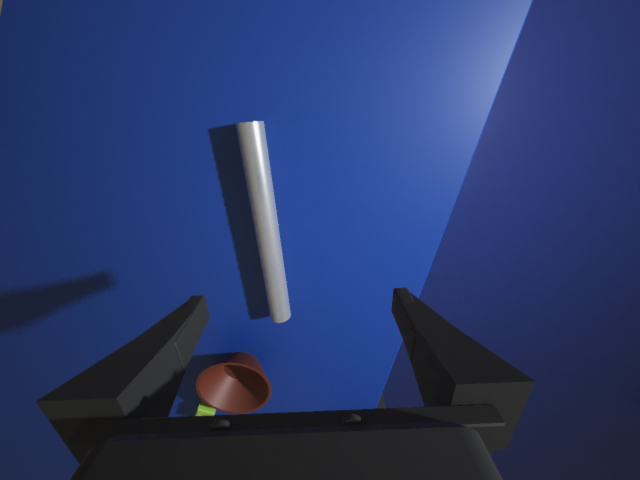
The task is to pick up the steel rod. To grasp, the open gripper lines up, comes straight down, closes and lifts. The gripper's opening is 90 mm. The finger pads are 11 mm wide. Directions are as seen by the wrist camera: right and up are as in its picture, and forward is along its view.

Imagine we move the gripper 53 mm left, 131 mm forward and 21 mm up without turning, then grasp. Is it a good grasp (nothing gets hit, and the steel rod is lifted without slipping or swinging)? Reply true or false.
false
